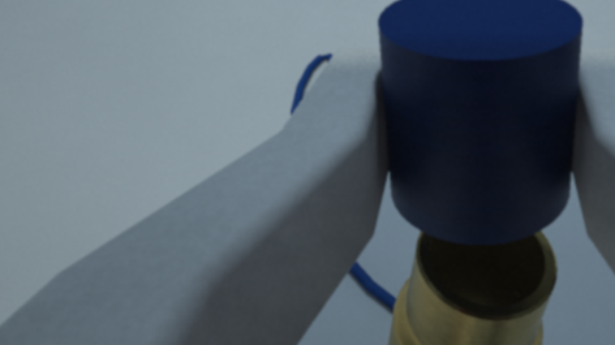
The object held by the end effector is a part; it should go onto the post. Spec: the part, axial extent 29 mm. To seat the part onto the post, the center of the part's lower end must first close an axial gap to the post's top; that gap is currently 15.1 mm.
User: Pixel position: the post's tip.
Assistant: (488, 253)
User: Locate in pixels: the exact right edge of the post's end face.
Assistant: (554, 273)
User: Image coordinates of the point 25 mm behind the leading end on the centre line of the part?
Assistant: (480, 43)
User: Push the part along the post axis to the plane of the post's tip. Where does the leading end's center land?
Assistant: (465, 244)
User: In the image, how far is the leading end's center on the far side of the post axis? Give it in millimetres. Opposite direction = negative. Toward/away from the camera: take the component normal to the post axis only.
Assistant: +0.4
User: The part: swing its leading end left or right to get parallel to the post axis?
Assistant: Left
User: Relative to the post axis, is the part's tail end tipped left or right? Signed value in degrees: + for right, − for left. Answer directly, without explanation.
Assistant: -12
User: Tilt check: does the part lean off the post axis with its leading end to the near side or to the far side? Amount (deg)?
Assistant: Near side, 6 degrees
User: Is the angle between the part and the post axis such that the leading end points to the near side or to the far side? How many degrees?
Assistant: Near side, 6 degrees
